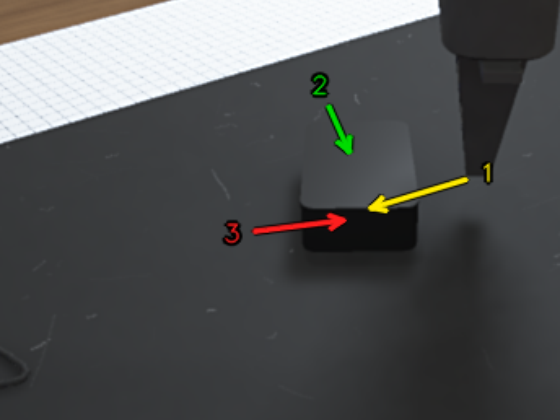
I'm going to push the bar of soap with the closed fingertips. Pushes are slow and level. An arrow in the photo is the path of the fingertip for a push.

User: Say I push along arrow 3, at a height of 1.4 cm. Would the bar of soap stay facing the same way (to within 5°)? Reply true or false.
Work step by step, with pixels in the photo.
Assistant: The push goes from (255, 231) to (343, 220).
In the photo, it goes mostly right.
The center of mass is at (358, 181).
The push's line passes below the center of mass.
Pushing right, below the center of mass, turns it counterclockwise.
Answer: false
